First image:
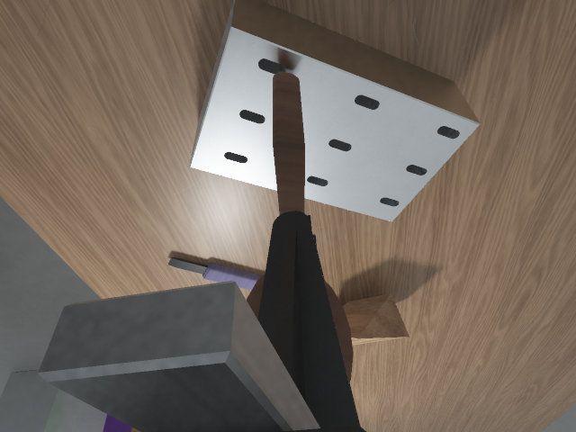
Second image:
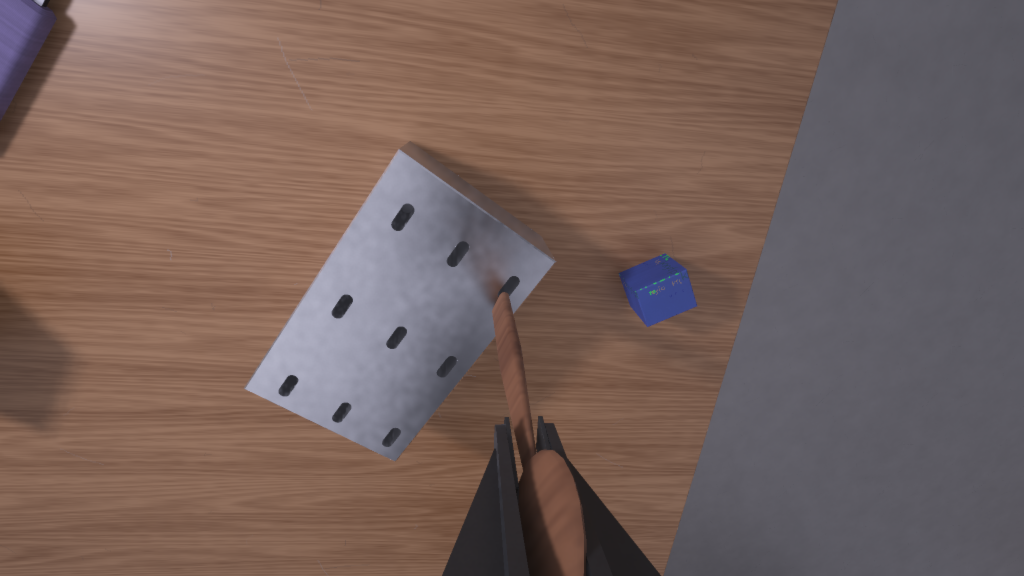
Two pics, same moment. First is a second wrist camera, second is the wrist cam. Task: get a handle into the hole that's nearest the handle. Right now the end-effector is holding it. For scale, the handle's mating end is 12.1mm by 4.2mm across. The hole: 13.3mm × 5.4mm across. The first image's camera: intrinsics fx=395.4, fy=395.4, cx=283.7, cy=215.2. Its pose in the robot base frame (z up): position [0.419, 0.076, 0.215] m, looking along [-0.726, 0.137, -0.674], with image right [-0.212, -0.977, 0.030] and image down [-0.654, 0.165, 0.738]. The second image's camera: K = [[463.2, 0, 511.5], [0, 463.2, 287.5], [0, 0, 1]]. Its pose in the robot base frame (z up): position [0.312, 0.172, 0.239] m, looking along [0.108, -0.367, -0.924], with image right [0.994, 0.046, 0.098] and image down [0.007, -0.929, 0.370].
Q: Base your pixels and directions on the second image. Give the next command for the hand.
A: Twist the handle 11.0° clockwise, as seen from its back end. Shift the handle 5.2 mm to the right and 4.3 mm nearer to the camera. Then slide it straight in.
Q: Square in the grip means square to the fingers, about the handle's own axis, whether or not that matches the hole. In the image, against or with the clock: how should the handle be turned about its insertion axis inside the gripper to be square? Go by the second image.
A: against the clock
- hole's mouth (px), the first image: [272, 67]
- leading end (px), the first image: [285, 74]
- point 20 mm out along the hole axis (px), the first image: [272, 90]
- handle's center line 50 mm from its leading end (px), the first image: [288, 142]
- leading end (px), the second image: [499, 300]
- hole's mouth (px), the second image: [508, 288]
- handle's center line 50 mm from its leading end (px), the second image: [509, 354]
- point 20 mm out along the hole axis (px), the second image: [513, 305]
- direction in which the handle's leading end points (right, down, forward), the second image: [-0.10, -0.36, 0.93]
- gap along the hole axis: 1.9 mm
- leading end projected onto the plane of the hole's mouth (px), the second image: [499, 298]
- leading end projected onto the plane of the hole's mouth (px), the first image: [285, 72]
